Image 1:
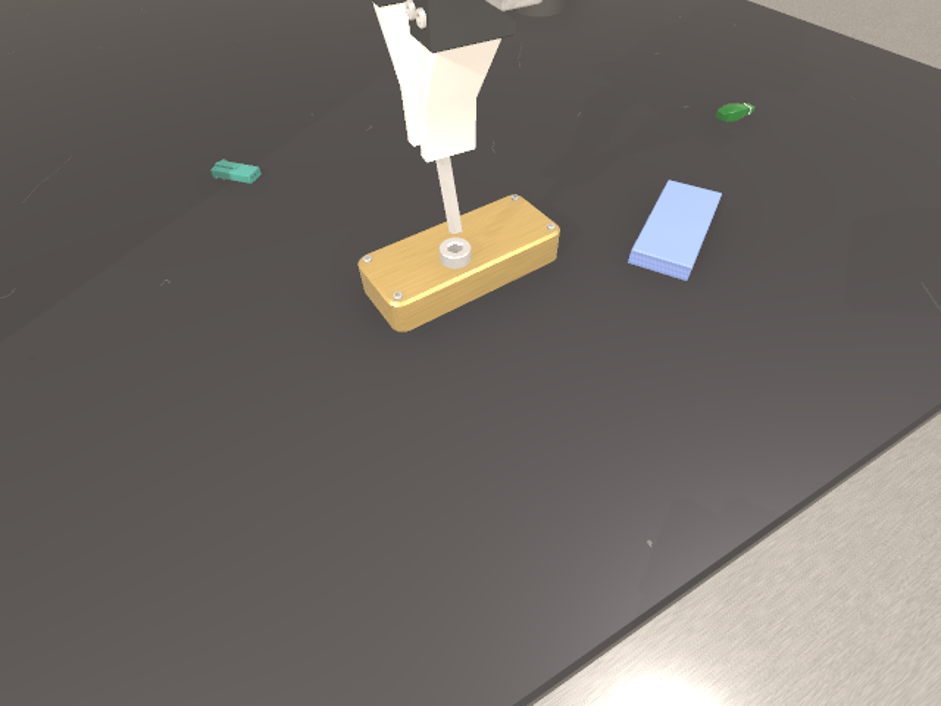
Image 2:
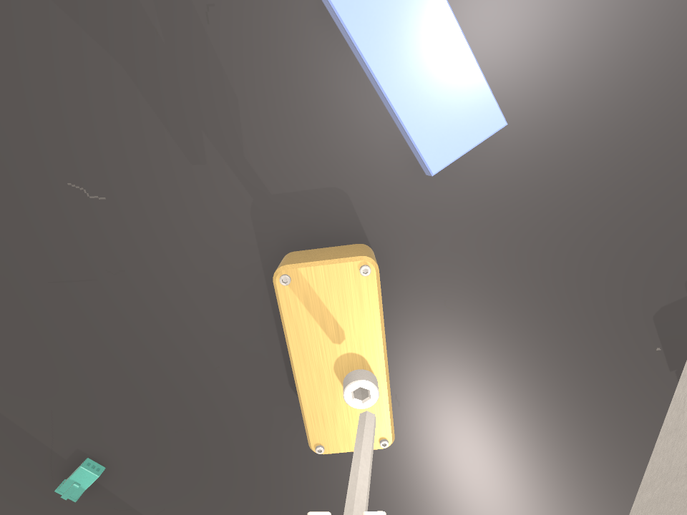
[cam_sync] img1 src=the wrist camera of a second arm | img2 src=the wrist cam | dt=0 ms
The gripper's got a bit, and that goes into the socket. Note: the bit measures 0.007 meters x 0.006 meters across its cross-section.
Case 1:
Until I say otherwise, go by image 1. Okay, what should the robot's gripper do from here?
Tilt the bit's tail end 6° right and 9° toward the camera, pivoting on its leading end. Move the bit 0.8 mm left and 1.9 mm away from the camera. Then guide it straight in.
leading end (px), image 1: (455, 231)
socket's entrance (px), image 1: (455, 247)
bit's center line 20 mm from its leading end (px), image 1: (448, 190)
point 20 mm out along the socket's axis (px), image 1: (453, 212)
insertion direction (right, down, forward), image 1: [0.02, 0.63, 0.77]
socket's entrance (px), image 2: (361, 395)
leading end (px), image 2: (368, 416)
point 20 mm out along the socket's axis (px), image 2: (364, 437)
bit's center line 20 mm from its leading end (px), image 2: (361, 468)
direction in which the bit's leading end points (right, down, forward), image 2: [0.18, -0.35, 0.92]
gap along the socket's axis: 10.8 mm
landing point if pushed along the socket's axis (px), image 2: (366, 395)
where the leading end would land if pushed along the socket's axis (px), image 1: (456, 249)
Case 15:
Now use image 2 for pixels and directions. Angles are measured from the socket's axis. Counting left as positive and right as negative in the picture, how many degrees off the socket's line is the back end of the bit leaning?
11°
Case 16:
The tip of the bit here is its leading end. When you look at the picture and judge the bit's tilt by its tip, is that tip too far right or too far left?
The tip is too far right.
